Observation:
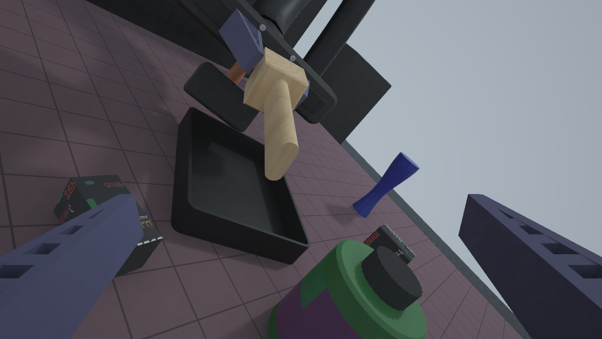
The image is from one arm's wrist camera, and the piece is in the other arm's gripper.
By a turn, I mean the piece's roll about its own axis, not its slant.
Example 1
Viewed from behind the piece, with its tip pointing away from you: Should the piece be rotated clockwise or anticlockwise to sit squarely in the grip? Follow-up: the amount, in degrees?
14.8° anticlockwise

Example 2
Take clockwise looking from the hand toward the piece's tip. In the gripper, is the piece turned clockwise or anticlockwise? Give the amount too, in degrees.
14.8° clockwise

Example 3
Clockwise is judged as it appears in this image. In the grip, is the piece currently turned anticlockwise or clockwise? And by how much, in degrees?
14.8° anticlockwise

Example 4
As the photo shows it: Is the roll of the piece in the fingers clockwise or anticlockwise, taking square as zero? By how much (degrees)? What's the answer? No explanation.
14.8° anticlockwise
